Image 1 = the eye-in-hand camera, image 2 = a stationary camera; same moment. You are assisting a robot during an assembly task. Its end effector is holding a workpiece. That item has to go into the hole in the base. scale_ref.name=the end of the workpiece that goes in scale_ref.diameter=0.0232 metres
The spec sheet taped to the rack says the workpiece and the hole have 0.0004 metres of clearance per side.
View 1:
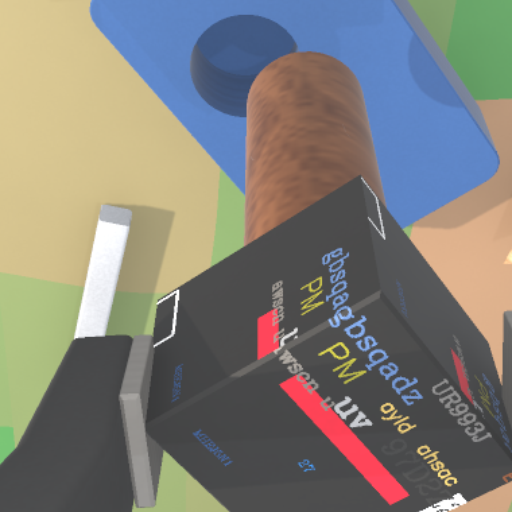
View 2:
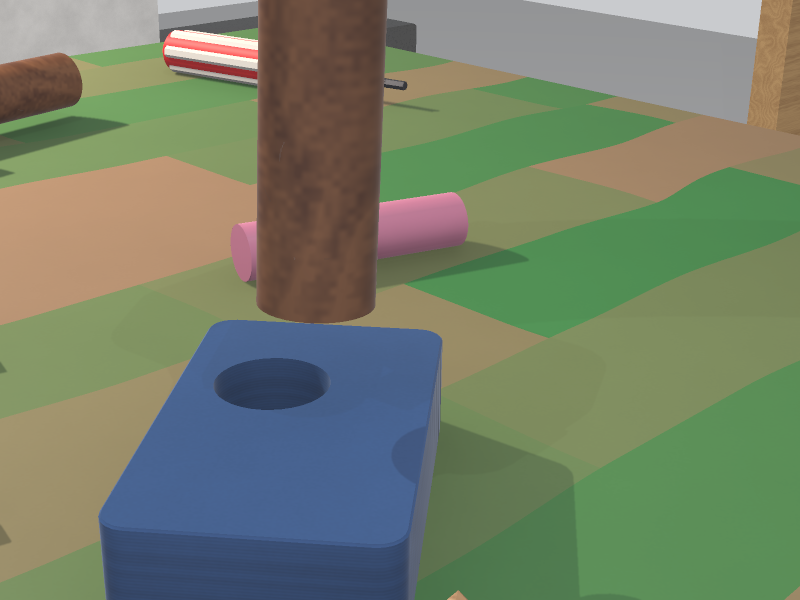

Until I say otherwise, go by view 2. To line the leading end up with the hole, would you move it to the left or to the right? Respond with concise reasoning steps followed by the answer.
Leading end at (316, 302), hole at (272, 382)
Gap along the axis ≈ 20.8 mm
Pushed straight in, it lands at (317, 398)
Its miss has a component of 44.8 px to the right
Scale that way ≈ 4.93 px/mm
Offset = 44.8 / 4.93 = 9.1 mm
Answer: left
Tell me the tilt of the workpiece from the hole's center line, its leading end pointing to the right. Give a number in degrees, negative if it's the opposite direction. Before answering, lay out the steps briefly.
Leading end at (316, 302)
50 mm back along its center line: (322, 43)
If it were straight, that would be at (312, 45)
The difference has a component of 9.8 px to the right
At about 5.55 px/mm, that's 9.8 / 5.55 = 1.8 mm
Its rear end leans asin(1.8 / 50) = 2° that way, so its leading end points to the left
Answer: -2
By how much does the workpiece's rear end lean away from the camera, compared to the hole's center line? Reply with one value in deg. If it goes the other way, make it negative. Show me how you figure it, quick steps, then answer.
If it were straight, the workpiece would be seen about 67° from end-on
It's seen about 70° from end-on
Its rear end leans 70 - 67 = 3° further from the camera, so its leading end points nearer to the camera
Answer: 3
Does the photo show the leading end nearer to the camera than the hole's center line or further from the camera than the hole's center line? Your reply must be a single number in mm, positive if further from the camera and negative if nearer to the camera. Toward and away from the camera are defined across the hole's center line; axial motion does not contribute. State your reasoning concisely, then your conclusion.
View 2: leading end at (316, 302), hole at (272, 382)
View 1: leading end at (305, 107), hole at (245, 67)
Let g be the gap along the axis, d the offset away from view 2's camera, and s the offset to the right in view 2
s ≈ 9.1 mm
In view 2 it looks 15.3 mm out along the axis: 0.9 g + 0.44 d - 0.01 s = 15.3
In view 1 it looks 7.8 mm out along the axis: 0.44 g - 0.62 d - 0.65 s = 7.8
Solving: g = 20.7 mm, d = -7.4 mm
Answer: -7.4
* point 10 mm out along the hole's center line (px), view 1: (246, 89)
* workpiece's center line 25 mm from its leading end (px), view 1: (310, 166)
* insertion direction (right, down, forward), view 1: [0.00, -0.61, 0.80]
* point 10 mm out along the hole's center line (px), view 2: (270, 338)
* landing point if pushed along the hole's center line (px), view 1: (300, 60)
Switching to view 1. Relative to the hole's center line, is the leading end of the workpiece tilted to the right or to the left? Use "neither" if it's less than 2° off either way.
neither
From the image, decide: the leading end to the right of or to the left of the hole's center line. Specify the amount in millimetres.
11.7 mm right
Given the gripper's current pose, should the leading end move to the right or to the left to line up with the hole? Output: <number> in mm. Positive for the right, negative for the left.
-11.7
